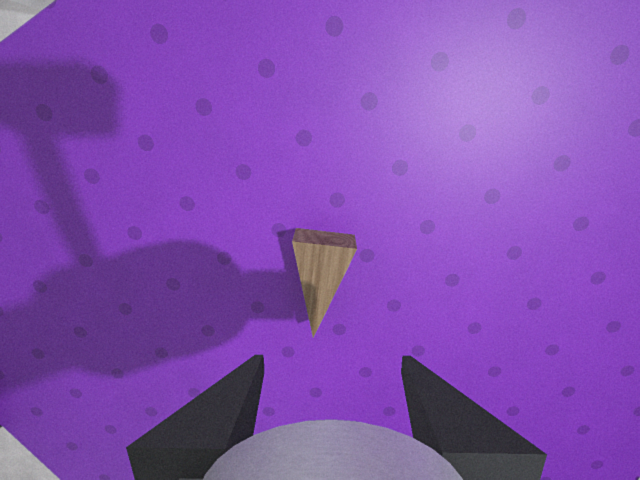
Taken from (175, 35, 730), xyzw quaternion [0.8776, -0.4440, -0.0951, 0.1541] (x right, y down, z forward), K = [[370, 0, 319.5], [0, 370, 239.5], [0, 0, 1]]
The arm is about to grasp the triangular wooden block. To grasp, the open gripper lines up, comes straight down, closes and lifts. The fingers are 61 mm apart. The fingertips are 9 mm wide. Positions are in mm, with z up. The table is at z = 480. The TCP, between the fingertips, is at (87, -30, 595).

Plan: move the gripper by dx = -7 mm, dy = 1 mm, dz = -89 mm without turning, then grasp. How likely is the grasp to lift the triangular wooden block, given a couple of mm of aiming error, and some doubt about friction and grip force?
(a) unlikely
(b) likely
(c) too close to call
c

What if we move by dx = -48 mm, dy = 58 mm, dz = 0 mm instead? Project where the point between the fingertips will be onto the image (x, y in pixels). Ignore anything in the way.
(166, 368)

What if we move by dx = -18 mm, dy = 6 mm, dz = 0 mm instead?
(298, 381)
